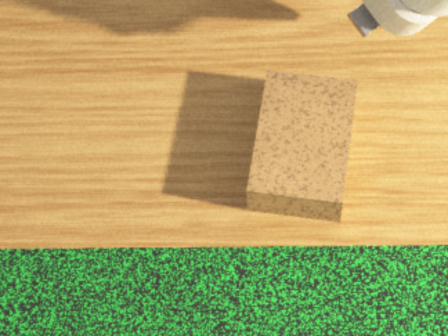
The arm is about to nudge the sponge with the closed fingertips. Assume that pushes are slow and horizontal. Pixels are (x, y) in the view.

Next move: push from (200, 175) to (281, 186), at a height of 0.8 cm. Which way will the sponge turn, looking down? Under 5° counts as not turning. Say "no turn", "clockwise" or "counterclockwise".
counterclockwise

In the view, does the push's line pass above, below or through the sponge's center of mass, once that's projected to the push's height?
Below it

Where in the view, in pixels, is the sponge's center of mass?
(303, 144)
